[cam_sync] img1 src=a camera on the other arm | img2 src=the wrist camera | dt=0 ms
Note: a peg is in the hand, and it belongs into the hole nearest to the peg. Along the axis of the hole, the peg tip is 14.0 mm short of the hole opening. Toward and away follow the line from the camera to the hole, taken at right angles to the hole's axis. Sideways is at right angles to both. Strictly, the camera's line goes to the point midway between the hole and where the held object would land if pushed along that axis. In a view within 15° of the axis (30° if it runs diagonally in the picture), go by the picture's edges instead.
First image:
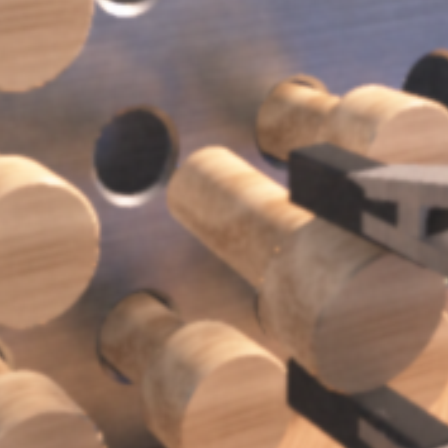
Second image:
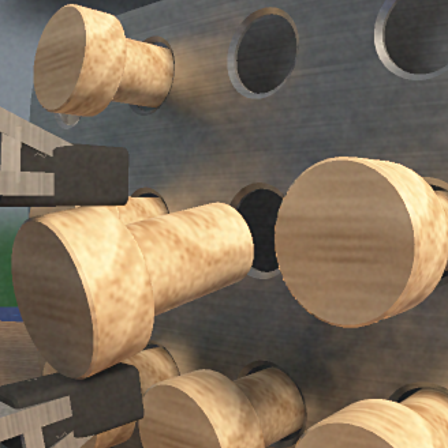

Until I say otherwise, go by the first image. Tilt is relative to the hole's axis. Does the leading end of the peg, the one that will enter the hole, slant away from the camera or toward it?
toward
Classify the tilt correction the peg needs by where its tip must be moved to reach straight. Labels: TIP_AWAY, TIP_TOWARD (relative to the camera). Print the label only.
TIP_AWAY
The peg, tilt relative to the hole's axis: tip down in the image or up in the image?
up
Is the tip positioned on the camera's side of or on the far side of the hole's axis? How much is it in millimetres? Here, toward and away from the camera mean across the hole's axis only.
far side, 4 mm
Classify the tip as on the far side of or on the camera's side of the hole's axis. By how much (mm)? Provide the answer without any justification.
far side, 4 mm
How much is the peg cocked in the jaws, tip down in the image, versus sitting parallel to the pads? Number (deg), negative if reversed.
-9
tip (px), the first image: (197, 182)
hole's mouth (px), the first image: (136, 155)
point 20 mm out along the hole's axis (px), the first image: (203, 190)
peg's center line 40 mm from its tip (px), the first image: (373, 316)
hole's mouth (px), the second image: (259, 230)
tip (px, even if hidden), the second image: (228, 241)
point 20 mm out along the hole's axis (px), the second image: (193, 235)
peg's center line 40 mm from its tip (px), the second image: (57, 298)
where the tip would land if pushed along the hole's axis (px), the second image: (272, 237)
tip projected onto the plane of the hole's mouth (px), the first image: (151, 158)
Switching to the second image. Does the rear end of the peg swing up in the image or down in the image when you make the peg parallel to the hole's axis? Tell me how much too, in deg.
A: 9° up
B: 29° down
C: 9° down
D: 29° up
A
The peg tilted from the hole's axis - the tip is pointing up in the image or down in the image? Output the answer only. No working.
up
